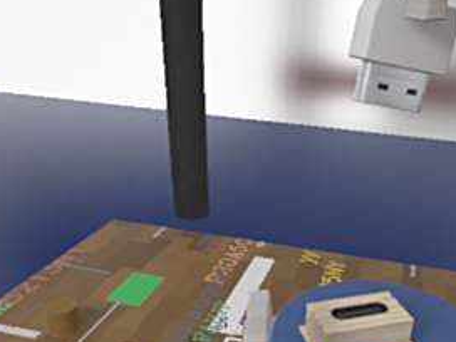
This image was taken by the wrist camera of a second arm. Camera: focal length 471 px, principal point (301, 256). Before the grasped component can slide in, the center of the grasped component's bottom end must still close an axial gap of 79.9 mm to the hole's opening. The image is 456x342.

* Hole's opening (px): (359, 310)
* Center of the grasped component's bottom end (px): (386, 106)
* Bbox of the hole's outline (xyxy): [331, 302, 387, 319]
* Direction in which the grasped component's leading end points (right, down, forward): [-0.19, 0.90, 0.39]
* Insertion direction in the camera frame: [-0.06, 0.88, 0.47]
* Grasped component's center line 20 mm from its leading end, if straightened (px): (396, 38)
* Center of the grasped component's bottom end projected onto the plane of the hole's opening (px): (358, 309)
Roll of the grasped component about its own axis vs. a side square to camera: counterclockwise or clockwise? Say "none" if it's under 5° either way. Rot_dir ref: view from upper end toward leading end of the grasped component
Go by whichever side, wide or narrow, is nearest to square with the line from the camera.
Counterclockwise
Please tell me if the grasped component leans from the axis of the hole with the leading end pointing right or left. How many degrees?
Left, 6°
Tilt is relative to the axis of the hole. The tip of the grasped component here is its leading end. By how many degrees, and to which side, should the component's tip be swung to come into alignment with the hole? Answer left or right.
6 degrees, right
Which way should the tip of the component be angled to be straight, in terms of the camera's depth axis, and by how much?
Away from the camera, 6°
